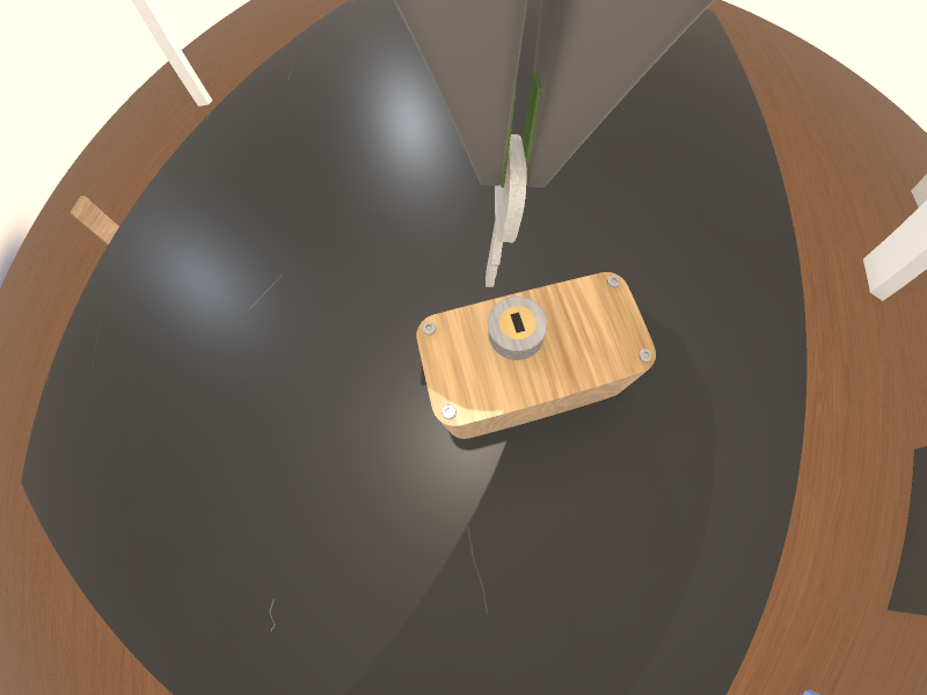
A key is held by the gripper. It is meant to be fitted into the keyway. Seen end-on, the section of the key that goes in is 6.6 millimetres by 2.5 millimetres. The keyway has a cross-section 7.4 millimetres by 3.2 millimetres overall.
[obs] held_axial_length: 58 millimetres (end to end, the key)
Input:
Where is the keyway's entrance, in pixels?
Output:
(517, 322)
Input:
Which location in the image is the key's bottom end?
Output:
(489, 284)
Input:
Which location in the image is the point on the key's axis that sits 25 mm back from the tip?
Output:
(498, 238)
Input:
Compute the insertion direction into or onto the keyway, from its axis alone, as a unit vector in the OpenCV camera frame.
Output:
[0.09, 0.35, 0.93]
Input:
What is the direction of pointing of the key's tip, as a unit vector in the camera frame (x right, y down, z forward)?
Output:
[-0.05, 0.39, 0.92]
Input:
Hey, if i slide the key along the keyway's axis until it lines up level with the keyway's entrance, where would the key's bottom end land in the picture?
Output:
(489, 292)
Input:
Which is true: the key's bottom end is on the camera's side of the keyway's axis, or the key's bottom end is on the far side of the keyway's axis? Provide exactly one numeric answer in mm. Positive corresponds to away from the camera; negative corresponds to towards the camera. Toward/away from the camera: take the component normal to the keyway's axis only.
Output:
12
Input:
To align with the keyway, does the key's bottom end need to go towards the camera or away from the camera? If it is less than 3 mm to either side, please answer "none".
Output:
towards
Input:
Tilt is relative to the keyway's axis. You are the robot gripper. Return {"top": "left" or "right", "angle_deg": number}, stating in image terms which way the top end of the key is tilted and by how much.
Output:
{"top": "right", "angle_deg": 8}
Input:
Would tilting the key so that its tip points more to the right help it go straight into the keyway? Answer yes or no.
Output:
yes
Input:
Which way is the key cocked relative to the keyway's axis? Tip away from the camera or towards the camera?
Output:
towards
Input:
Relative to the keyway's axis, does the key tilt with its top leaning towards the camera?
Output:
no
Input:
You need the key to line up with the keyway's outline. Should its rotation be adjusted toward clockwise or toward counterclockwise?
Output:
It should be adjusted toward counterclockwise.
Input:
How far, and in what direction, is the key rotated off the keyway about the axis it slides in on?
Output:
14 degrees clockwise
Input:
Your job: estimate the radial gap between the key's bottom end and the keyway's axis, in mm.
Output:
15
